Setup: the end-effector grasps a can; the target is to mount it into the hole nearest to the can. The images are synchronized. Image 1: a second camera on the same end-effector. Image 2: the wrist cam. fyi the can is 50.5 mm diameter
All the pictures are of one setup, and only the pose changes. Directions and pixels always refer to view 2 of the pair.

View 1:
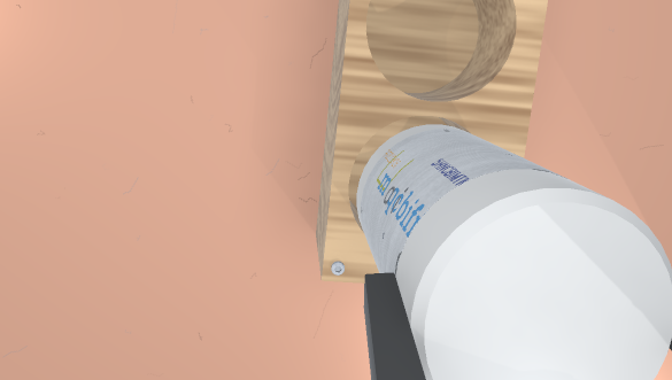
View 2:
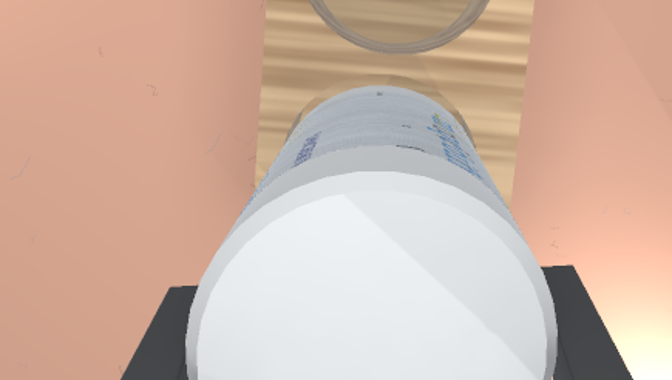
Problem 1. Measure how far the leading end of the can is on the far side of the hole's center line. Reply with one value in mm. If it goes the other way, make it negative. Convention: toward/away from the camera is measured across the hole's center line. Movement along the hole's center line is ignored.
0.0

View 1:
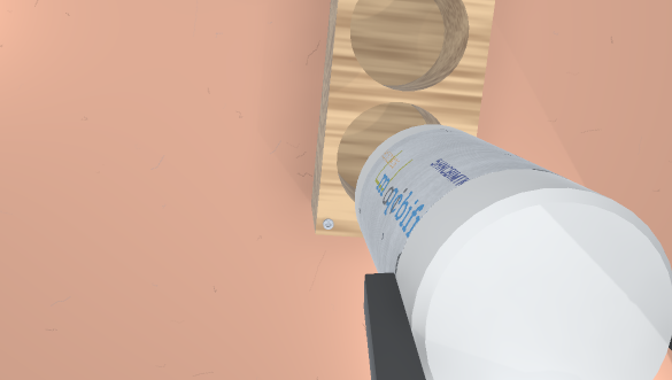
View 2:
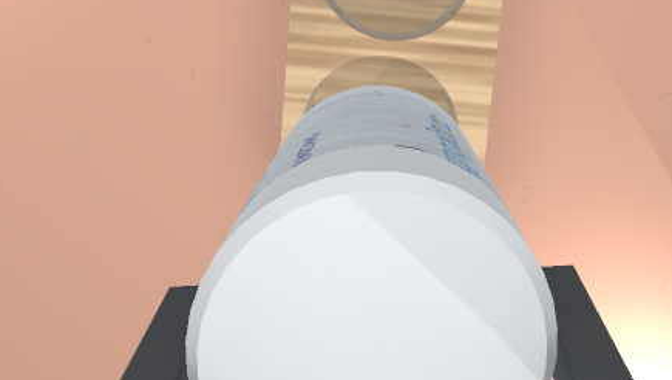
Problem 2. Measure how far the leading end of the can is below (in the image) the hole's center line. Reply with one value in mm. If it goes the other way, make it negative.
0.0

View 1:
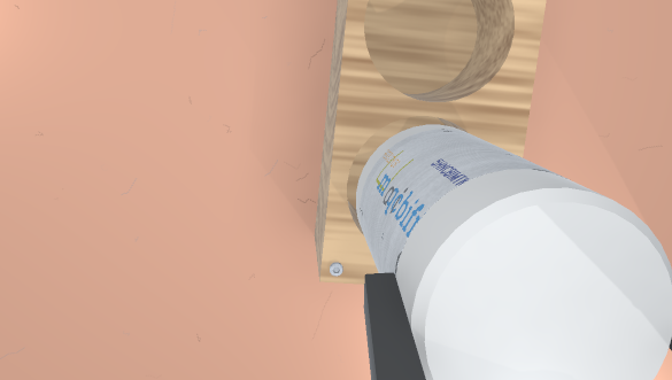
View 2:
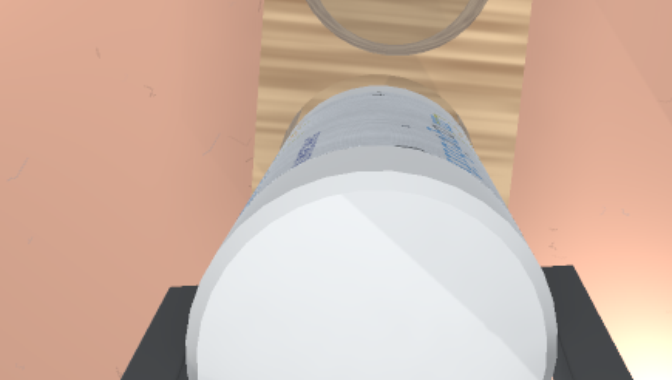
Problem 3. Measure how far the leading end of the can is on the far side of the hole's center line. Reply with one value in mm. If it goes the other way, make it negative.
-0.1
